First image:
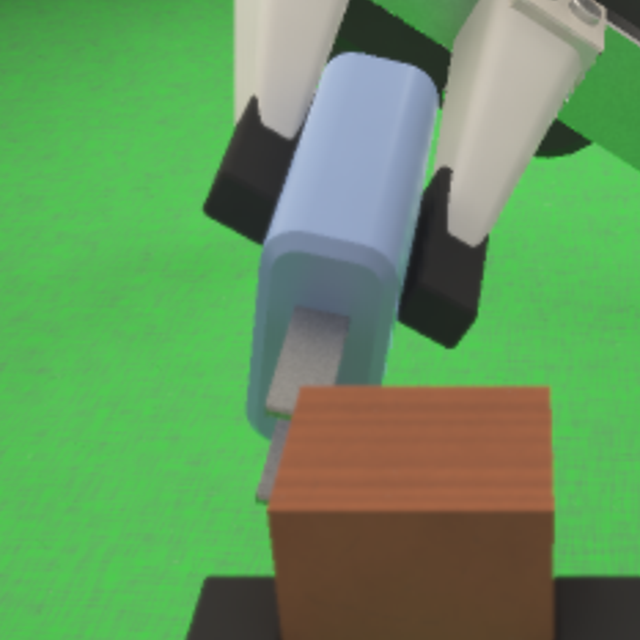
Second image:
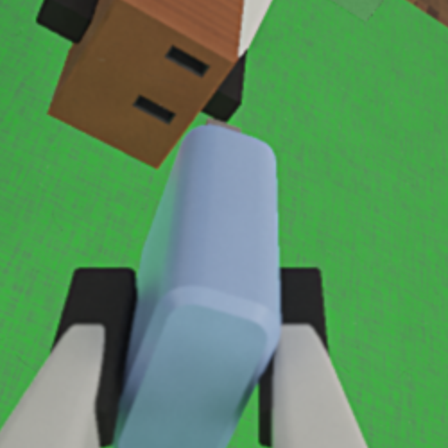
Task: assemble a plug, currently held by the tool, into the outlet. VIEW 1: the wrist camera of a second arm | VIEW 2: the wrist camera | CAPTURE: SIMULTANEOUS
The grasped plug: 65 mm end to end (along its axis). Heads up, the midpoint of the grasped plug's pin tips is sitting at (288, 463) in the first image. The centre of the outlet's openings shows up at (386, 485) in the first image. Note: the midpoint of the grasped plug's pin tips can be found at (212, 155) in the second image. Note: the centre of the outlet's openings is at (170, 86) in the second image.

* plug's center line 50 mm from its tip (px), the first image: (355, 216)
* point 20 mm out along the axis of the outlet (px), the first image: (399, 393)
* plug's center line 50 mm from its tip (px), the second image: (196, 322)
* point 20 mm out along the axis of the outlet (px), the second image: (157, 153)
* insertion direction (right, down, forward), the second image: [0.05, -0.71, 0.71]
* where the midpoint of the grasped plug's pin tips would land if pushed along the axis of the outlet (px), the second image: (215, 124)
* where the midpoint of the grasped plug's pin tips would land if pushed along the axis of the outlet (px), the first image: (276, 508)
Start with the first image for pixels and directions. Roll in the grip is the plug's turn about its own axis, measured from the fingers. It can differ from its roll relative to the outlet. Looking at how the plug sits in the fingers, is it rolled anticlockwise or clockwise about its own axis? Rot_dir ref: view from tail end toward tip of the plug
clockwise
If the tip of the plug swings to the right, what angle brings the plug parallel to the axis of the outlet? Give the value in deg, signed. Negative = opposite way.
1
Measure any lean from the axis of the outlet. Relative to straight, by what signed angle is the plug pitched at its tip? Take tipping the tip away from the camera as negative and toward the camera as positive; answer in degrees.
-11°
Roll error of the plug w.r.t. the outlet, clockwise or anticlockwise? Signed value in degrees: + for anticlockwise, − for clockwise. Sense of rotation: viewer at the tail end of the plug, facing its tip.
12
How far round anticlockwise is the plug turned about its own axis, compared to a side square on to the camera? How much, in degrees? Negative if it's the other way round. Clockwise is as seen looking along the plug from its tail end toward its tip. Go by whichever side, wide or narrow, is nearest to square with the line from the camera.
-6
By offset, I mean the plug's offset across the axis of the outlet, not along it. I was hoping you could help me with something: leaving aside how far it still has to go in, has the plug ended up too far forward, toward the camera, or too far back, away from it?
back
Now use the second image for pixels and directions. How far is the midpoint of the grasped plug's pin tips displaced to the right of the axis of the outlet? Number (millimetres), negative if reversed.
9
